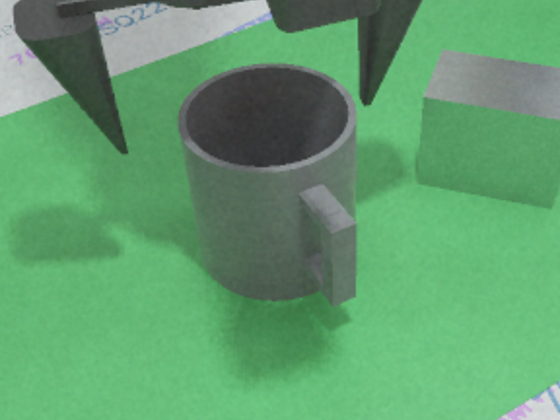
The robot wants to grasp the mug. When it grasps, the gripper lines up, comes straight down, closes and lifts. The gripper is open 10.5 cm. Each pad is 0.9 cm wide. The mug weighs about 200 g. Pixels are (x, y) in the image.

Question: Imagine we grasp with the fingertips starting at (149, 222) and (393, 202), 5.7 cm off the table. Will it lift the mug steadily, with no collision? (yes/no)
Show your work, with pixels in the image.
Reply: Way in: clear.
The fingers overlap it by 2.3 cm from their tips.
Width at the pads: 3.5 cm
Once gripped, the pads press on it head-on.
Weight: about 200 g
Center of mass: (279, 200), 3.2 cm horizontally from the middle of where it's gripped
The pads can hold that.
Answer: yes
